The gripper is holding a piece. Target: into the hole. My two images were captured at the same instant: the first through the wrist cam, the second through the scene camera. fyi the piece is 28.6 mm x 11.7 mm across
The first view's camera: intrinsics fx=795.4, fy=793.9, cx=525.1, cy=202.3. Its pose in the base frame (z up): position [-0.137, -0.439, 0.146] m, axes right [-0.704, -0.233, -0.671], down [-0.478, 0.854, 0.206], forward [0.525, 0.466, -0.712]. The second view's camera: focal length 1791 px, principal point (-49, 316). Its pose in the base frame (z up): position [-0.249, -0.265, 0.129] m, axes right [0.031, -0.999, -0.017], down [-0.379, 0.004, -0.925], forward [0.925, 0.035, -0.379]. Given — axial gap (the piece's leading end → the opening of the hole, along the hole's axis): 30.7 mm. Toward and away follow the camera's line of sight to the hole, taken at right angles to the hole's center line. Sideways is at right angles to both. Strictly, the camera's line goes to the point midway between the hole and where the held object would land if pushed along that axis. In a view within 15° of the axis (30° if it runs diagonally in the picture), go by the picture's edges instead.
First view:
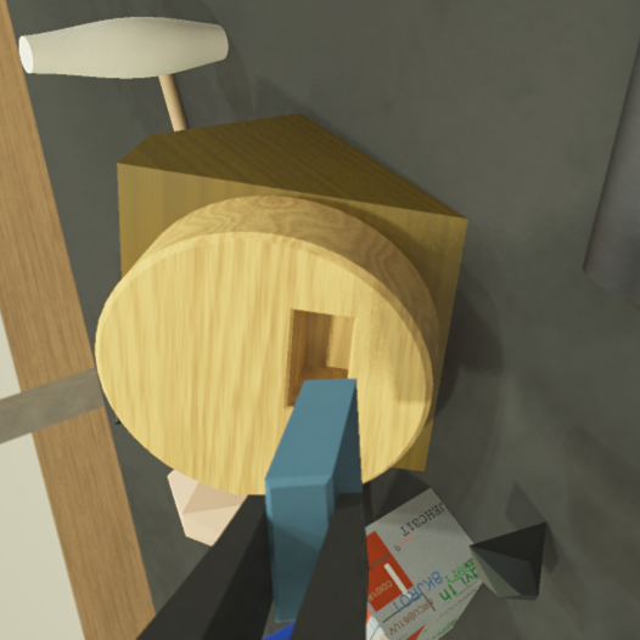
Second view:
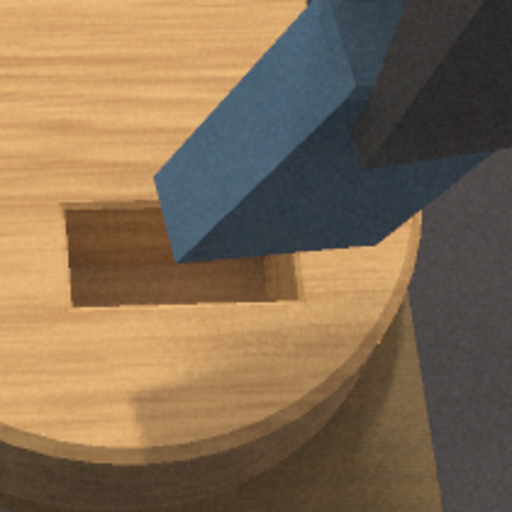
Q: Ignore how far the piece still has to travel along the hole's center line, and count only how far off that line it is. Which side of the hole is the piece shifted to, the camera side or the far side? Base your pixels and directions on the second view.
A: The camera side, 7 mm.
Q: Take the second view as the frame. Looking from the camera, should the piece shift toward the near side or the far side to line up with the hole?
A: Far side
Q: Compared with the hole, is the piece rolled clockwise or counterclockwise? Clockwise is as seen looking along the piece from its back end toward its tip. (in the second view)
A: Counterclockwise
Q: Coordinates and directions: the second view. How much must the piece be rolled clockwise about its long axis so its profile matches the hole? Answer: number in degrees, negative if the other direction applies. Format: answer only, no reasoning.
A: 10
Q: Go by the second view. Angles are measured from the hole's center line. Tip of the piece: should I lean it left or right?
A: Right.
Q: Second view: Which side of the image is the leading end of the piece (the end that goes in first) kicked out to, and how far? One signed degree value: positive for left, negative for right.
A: 16°
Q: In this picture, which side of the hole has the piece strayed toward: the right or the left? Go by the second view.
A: It has strayed toward the right.
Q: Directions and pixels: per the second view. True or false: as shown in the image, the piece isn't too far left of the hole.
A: True
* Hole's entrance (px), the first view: (319, 365)
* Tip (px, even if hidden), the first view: (334, 434)
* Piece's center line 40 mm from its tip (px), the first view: (306, 537)
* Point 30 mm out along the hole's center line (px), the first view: (290, 444)
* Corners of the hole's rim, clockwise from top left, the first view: (293, 310), (353, 319), (343, 415), (286, 407)
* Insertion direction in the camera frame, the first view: [-0.01, -0.44, 0.90]
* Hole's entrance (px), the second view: (181, 252)
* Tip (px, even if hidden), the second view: (262, 215)
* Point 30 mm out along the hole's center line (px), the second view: (212, 149)
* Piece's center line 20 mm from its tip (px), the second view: (338, 145)
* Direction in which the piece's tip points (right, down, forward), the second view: [-0.29, 0.36, 0.89]
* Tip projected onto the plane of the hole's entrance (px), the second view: (224, 314)
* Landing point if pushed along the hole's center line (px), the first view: (358, 354)
